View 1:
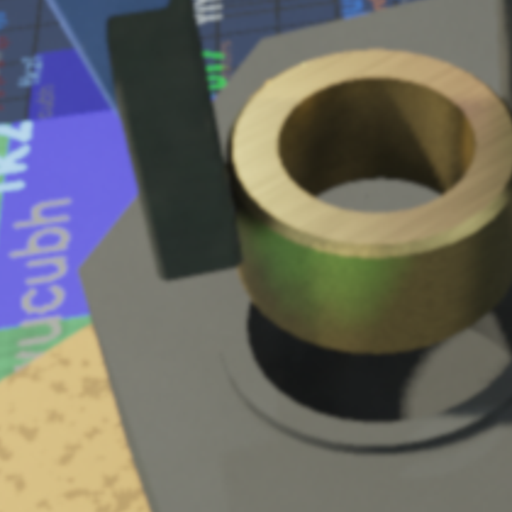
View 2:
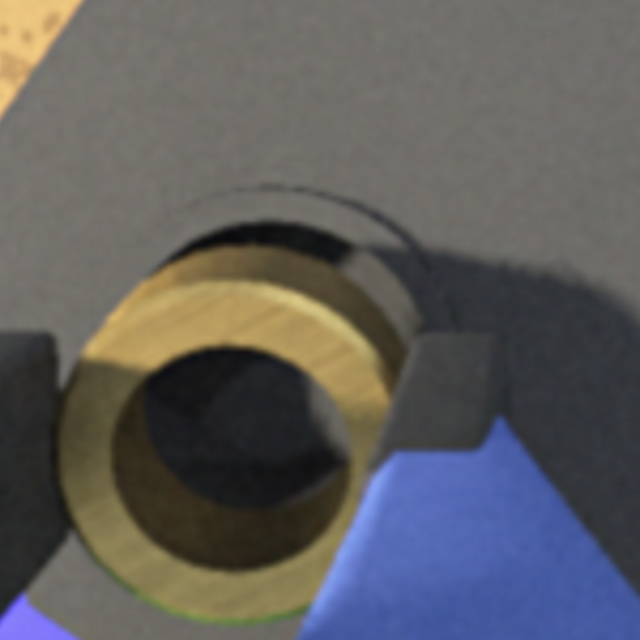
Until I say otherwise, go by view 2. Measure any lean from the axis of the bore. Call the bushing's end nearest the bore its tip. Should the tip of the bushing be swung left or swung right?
It should be swung right.
